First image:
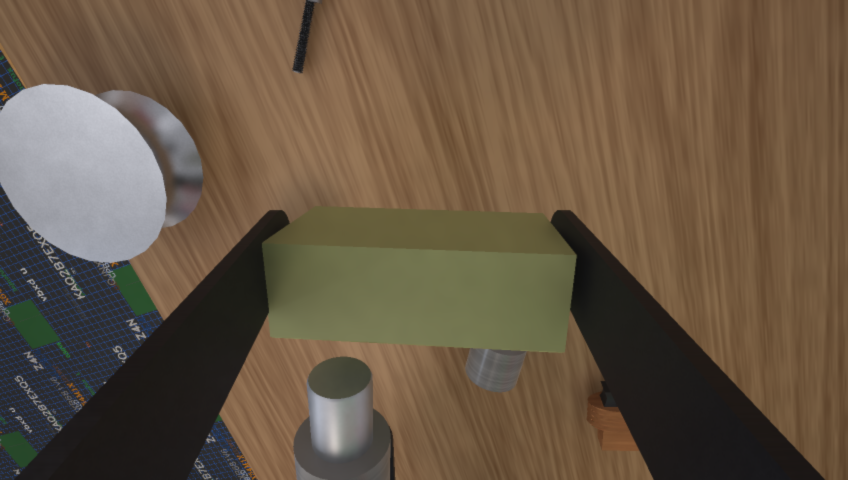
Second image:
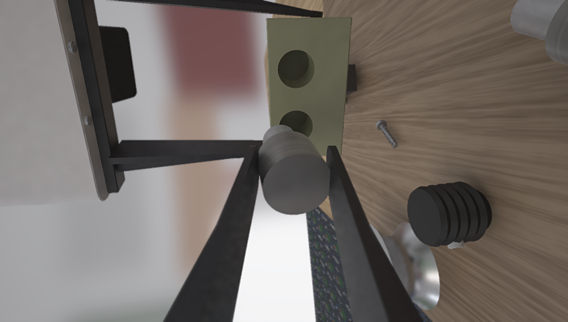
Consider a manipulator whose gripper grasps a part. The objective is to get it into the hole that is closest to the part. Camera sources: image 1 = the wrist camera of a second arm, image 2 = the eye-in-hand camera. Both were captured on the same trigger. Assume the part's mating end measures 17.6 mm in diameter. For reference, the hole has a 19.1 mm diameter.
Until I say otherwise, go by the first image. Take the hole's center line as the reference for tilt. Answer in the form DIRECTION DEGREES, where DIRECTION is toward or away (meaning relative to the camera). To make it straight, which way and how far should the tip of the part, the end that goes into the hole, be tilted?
away 7
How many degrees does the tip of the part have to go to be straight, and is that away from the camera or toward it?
7°, away from the camera
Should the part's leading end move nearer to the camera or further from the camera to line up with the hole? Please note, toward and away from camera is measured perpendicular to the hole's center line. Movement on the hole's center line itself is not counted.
further
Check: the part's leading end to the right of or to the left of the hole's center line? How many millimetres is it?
left, 4.8 mm
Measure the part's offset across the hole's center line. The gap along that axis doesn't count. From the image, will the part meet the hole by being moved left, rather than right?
No
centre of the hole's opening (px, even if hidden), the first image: (355, 316)
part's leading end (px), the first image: (339, 376)
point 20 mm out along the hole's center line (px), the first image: (357, 377)
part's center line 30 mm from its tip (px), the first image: (343, 455)
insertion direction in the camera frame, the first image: [0.02, -0.96, -0.29]
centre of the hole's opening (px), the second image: (295, 127)
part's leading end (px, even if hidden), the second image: (279, 140)
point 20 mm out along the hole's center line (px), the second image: (299, 140)
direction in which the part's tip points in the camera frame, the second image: [-0.17, -0.46, 0.87]
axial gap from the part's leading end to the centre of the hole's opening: 13.0 mm
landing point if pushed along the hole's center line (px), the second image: (278, 131)
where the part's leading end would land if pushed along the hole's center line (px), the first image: (337, 333)
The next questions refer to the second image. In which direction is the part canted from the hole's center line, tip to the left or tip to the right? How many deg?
left, 6°
